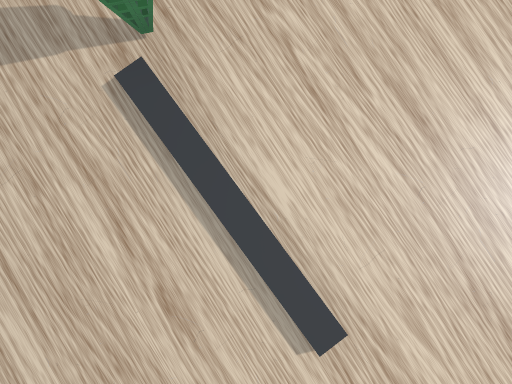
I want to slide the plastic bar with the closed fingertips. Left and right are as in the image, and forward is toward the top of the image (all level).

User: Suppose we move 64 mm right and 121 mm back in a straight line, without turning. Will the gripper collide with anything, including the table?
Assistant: Yes.
